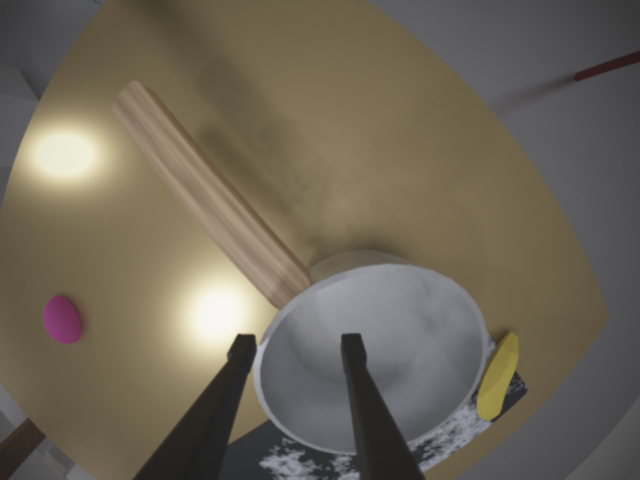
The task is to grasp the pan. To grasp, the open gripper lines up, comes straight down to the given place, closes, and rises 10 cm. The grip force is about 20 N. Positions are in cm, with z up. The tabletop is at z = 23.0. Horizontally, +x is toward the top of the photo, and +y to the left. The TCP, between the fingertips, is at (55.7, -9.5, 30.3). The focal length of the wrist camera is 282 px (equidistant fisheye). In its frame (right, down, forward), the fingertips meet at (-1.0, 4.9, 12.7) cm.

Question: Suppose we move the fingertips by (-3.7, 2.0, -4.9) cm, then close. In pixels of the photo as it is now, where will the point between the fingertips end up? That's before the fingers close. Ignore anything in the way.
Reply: (275, 352)

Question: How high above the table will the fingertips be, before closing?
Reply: 2.4 cm

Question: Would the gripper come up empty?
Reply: No.

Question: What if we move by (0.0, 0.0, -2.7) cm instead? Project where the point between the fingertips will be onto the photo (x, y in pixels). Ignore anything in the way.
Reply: (301, 319)

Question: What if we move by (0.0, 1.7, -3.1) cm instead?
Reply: (272, 315)
